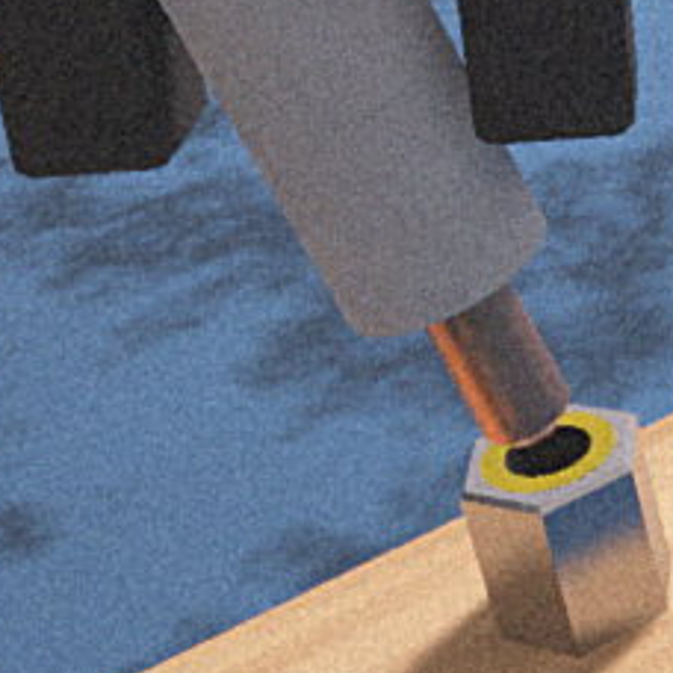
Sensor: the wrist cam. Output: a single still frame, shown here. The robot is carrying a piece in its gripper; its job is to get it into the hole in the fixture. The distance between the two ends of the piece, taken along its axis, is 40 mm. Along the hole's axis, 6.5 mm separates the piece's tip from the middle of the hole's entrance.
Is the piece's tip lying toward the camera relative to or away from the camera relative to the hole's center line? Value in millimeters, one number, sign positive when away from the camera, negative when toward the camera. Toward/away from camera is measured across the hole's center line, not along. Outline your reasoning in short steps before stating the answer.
Tip at (533, 424), hole at (548, 451)
Gap along the axis ≈ 6.5 mm
Pushed straight in, it lands at (559, 517)
Its miss has a component of 66.7 px toward the camera
Scale that way ≈ 8.93 px/mm
Offset = 66.7 / 8.93 = 7.5 mm
=> -7.5
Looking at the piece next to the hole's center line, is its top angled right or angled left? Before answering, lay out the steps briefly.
Tip at (533, 424)
20 mm back along its center line: (371, 133)
If it were straight, that would be at (446, 108)
The difference has a component of 78.7 px left
At about 18.93 px/mm, that's 78.7 / 18.93 = 4.2 mm
Its top leans asin(4.2 / 20) = 12° that way, so its tip points right
=> left
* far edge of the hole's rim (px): (541, 428)
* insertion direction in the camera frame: [0.20, 0.92, 0.35]
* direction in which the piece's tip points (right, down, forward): [0.40, 0.85, 0.34]
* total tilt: 12 degrees
